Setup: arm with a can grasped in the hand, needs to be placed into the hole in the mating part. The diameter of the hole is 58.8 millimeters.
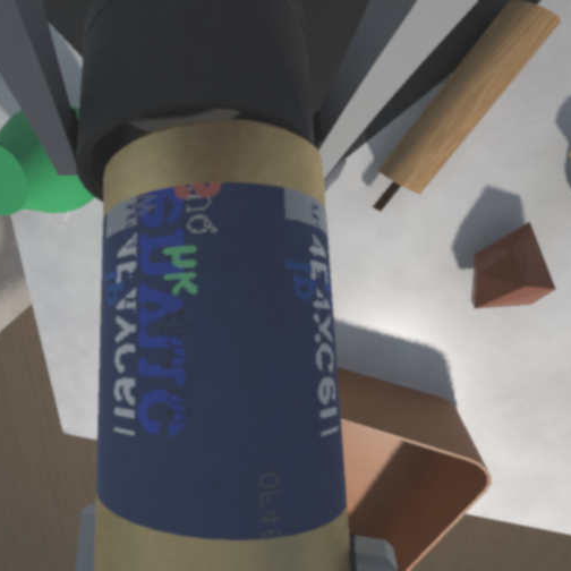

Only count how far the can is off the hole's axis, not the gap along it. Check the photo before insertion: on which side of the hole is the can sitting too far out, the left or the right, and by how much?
The right, 4.5 mm
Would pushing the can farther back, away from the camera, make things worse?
No
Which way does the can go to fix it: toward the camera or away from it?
Away from the camera, 9.0 mm.
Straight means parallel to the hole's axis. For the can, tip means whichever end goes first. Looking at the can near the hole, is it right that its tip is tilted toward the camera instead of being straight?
Yes
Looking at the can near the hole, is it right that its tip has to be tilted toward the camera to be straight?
No
